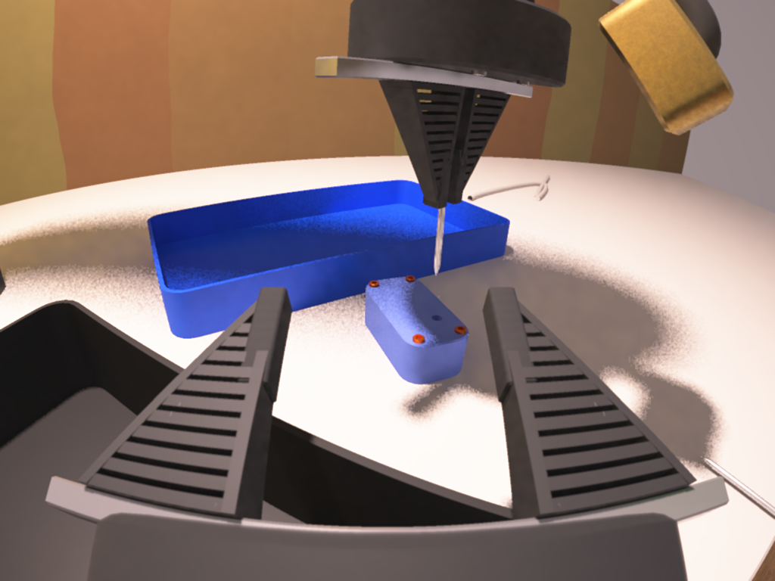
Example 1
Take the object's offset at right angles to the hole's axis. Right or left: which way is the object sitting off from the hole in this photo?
left
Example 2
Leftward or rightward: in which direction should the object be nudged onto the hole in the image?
Rightward
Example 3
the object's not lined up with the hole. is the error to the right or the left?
to the left
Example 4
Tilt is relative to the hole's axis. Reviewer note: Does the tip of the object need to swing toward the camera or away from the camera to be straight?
The tip needs to swing 3° away from the camera.
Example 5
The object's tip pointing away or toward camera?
toward
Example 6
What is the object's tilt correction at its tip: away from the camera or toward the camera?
The tip needs 3° away from the camera.
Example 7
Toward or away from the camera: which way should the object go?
Toward the camera
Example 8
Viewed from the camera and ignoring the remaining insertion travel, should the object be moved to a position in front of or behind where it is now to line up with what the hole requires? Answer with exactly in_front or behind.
in_front
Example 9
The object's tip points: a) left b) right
b
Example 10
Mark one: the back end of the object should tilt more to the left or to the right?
right
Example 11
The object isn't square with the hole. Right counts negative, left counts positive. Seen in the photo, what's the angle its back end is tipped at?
2°
